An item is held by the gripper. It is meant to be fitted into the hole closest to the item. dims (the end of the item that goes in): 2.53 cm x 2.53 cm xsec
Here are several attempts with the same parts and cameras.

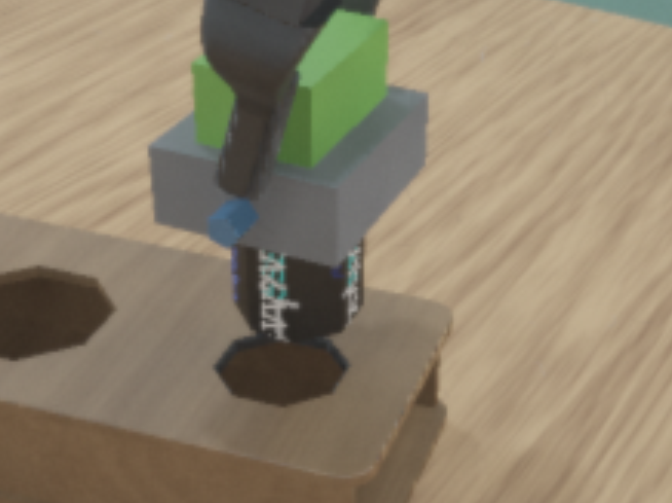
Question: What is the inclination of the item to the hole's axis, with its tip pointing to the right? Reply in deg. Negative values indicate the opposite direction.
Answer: 0.0
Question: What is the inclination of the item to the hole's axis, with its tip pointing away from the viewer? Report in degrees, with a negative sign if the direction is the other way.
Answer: 0.0
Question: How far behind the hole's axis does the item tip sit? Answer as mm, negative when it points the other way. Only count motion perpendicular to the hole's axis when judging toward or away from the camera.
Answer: 6.1
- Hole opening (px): (282, 365)
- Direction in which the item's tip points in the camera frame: [-0.06, 0.80, 0.59]

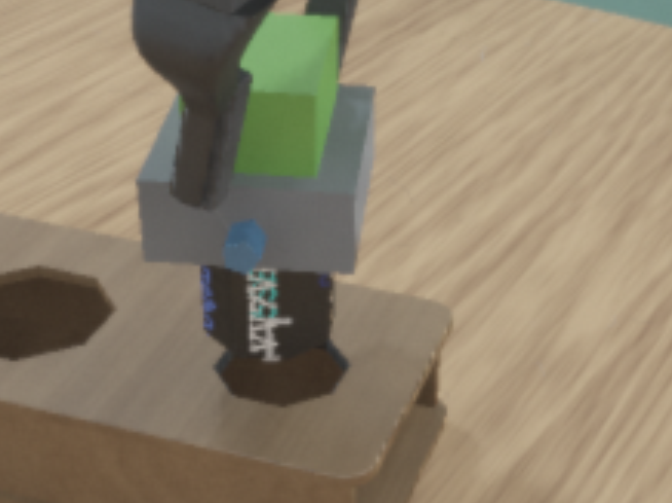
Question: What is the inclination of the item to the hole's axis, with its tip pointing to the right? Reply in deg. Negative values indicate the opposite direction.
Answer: 0.0
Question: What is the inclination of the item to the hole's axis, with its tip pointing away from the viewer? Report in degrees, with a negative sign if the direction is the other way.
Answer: 0.0
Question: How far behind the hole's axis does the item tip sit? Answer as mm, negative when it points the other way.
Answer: -3.2
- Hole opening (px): (282, 365)
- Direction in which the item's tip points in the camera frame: [-0.06, 0.80, 0.59]

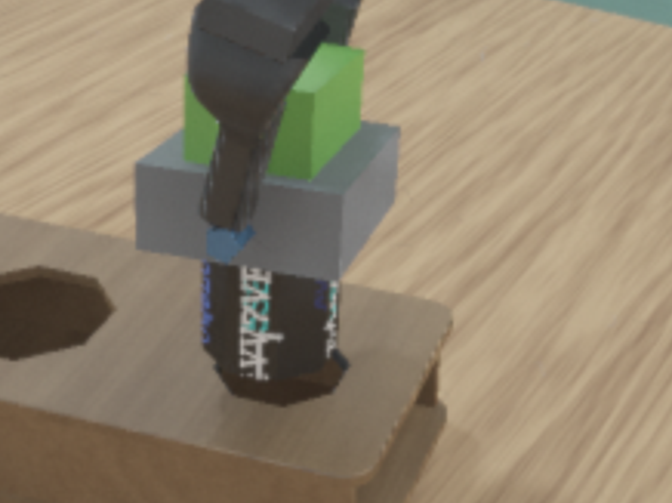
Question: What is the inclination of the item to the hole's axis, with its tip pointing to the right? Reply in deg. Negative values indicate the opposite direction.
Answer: -3.3
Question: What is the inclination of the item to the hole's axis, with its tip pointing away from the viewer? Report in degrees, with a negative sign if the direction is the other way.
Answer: -8.7
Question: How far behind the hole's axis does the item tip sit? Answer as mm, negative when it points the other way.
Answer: -8.5
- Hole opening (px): (282, 365)
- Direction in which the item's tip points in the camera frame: [-0.10, 0.88, 0.46]

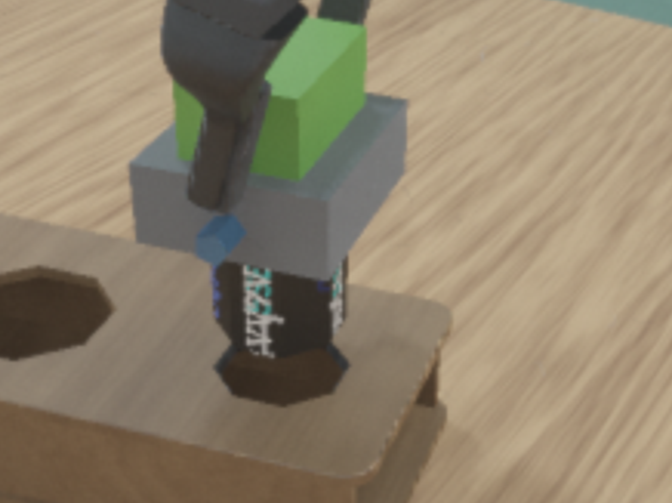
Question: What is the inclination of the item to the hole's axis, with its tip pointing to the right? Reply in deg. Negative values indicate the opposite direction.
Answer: 0.0
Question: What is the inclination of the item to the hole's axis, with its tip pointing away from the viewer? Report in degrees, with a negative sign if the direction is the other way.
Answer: 0.0
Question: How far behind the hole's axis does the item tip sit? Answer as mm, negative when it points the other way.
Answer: 0.0
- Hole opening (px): (282, 365)
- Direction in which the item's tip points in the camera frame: [-0.06, 0.80, 0.59]
